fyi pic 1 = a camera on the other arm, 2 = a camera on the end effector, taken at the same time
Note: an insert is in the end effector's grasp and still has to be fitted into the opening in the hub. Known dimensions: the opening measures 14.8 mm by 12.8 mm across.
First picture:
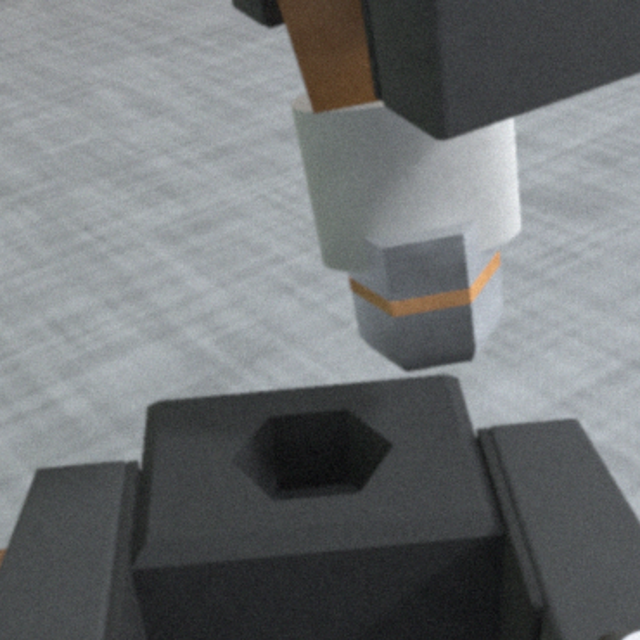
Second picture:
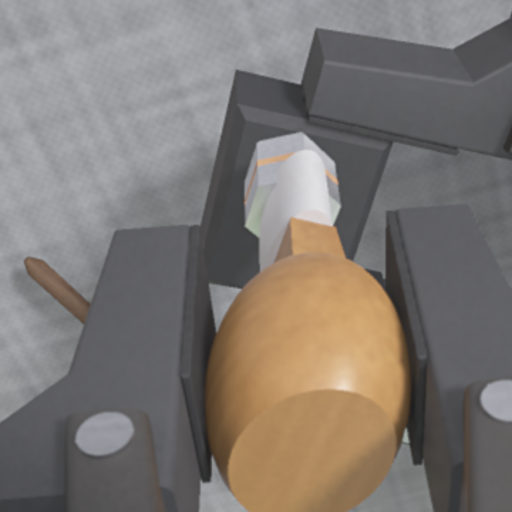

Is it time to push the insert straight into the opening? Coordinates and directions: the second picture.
No. Tilt the insert's tail end 2° to the right and 6° toward the viewer, pivoting on its leading end. Turn it 2° anticlockwise, as seen from its tail end. Shift the insert 12.4 mm away from the viewer. Then slide it straight in.
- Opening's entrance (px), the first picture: (312, 452)
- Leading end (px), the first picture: (433, 336)
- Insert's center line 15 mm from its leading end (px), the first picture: (411, 175)
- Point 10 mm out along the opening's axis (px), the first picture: (303, 356)
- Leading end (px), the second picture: (288, 166)
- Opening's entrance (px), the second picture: (295, 216)
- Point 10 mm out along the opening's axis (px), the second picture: (299, 249)
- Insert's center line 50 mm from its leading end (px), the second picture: (310, 441)
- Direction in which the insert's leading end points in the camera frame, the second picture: [-0.07, -0.65, 0.76]
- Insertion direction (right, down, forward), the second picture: [-0.10, -0.56, 0.83]
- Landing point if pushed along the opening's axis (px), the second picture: (285, 142)
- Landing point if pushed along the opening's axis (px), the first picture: (433, 412)
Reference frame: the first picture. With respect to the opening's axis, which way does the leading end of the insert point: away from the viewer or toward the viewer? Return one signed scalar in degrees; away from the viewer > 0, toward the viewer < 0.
1
